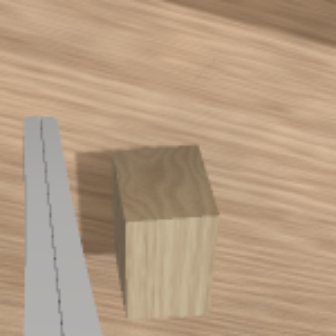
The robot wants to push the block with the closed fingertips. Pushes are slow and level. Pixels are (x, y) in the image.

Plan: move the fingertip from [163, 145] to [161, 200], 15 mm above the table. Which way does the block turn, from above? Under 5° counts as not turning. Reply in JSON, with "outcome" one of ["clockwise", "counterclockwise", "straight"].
{"outcome": "straight"}
